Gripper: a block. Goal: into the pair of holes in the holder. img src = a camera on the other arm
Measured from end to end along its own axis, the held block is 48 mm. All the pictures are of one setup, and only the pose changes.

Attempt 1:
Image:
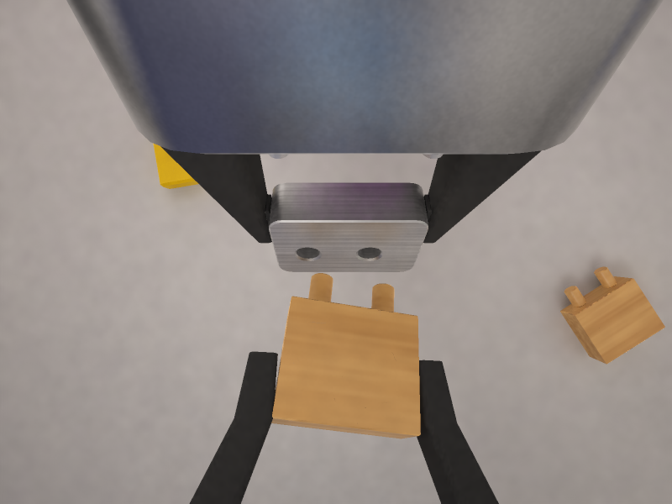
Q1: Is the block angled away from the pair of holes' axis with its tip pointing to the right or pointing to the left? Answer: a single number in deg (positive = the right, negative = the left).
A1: +5
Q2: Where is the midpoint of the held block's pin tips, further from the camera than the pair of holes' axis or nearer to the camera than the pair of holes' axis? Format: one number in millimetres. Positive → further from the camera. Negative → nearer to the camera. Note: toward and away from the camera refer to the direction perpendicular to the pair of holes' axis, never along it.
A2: +3
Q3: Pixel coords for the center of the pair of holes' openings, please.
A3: (338, 254)
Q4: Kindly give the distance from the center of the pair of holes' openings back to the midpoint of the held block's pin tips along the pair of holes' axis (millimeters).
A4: 10

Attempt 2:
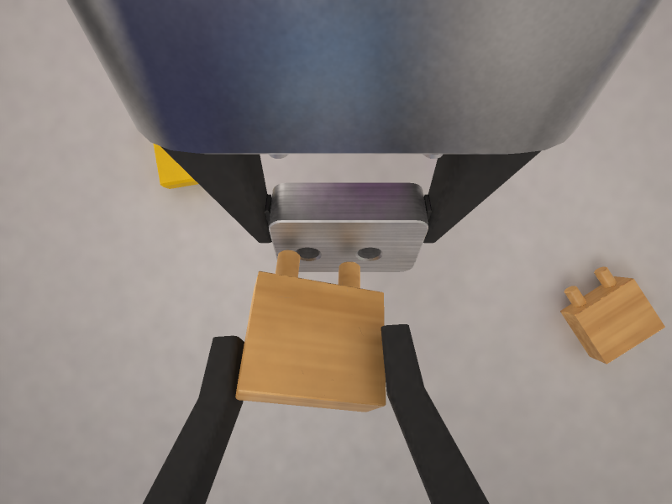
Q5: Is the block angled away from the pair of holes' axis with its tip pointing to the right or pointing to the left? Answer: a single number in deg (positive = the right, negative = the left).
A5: +3
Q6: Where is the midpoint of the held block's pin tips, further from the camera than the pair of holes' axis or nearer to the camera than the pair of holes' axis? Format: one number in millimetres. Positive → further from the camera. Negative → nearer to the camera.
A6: -1
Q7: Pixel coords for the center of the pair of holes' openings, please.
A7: (338, 254)
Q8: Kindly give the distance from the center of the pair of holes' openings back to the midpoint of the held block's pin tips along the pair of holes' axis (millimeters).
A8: 3

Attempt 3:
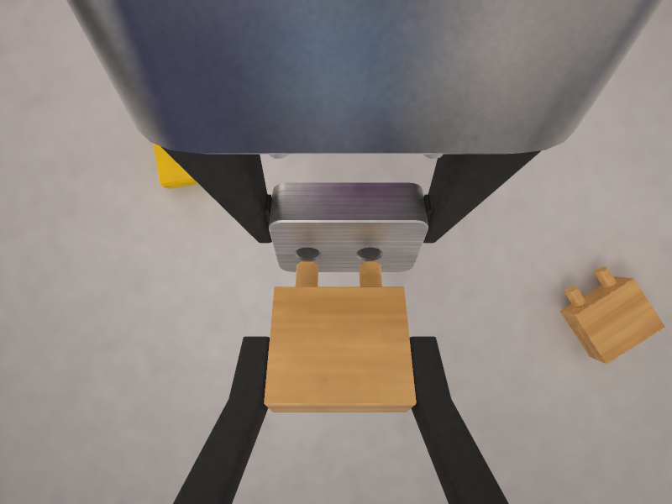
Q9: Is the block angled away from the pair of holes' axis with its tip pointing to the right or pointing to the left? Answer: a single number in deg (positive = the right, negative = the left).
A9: 0
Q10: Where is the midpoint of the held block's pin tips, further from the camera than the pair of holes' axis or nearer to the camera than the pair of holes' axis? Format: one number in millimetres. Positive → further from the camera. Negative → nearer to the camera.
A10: 0
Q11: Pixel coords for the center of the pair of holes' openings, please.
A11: (338, 254)
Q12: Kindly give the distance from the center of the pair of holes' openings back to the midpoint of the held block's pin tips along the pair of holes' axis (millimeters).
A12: 5

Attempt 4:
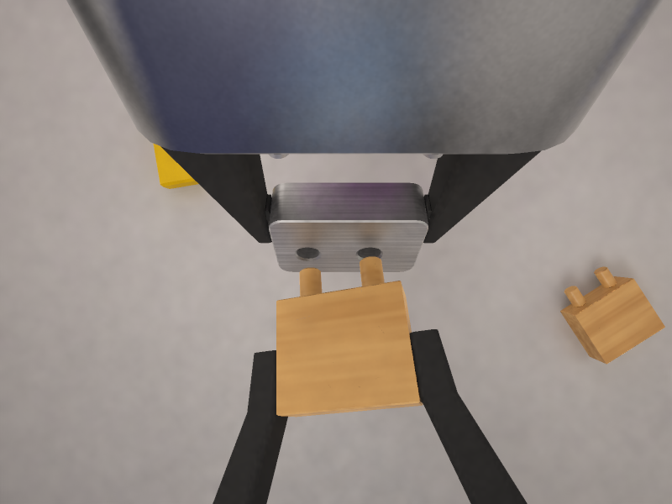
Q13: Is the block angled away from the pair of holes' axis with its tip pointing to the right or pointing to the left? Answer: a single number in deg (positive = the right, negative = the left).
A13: -4
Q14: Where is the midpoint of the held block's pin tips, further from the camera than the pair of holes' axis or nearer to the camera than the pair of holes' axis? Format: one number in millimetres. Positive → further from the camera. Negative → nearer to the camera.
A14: 0
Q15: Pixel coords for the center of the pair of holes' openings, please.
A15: (338, 254)
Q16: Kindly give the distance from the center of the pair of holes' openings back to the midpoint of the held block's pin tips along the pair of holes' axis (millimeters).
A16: 5

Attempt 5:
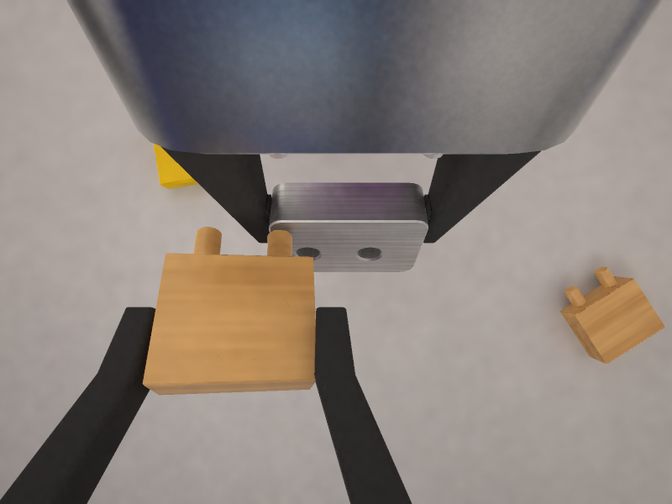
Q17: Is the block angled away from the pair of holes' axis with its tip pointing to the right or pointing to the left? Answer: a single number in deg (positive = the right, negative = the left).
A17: -4
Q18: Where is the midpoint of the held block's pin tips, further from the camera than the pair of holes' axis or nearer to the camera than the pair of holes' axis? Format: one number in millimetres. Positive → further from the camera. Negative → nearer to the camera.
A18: -12
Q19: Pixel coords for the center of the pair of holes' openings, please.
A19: (338, 254)
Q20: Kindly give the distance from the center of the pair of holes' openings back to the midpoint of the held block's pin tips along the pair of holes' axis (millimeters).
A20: 1

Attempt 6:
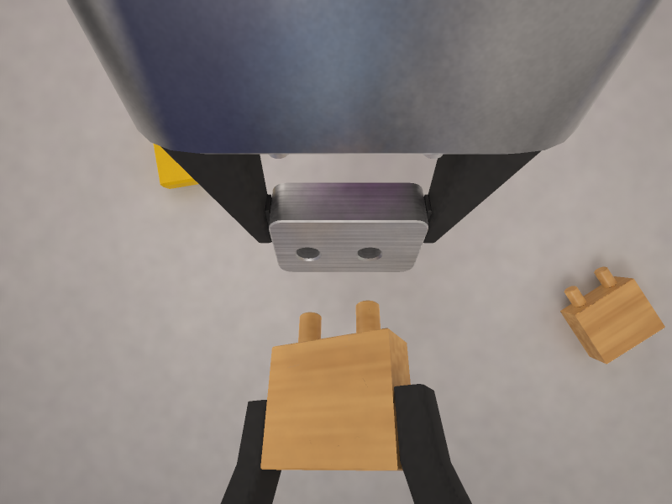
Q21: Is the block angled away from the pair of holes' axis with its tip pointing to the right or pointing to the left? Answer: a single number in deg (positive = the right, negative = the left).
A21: +1
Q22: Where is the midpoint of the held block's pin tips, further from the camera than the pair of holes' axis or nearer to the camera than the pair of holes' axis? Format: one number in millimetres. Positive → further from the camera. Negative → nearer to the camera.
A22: +4
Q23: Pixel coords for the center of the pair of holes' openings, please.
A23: (338, 254)
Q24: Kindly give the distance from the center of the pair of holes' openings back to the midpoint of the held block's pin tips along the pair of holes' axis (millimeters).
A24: 20

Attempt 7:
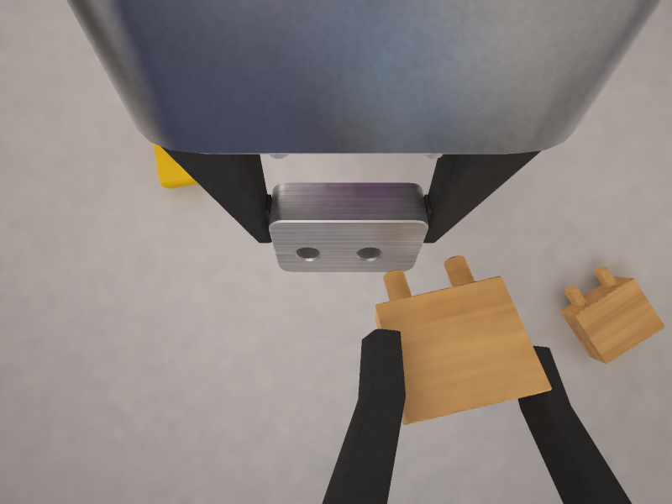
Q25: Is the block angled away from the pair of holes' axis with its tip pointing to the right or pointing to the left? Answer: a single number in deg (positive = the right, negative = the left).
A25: -11
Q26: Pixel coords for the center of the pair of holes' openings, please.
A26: (338, 254)
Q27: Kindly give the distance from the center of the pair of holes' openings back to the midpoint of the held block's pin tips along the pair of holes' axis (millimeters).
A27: 5

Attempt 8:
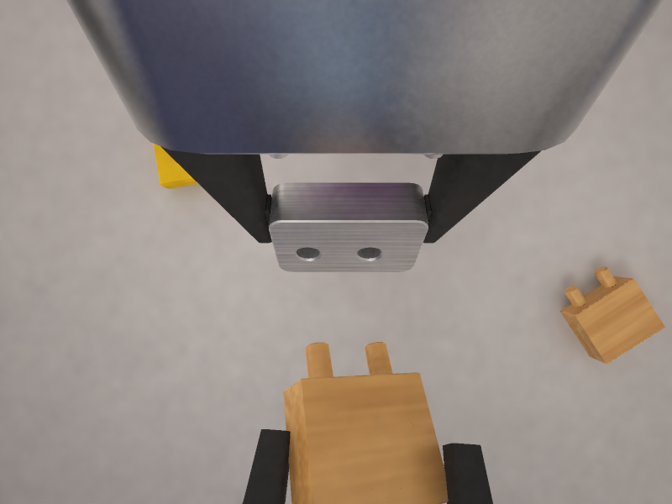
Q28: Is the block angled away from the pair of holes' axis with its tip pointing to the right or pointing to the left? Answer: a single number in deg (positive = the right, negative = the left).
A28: -9
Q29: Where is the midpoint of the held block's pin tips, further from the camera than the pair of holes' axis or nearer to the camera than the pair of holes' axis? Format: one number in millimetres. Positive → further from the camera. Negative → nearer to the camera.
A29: +7
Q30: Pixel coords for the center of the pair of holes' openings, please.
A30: (338, 254)
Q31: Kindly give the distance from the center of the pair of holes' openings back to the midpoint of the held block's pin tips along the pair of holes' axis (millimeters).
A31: 31
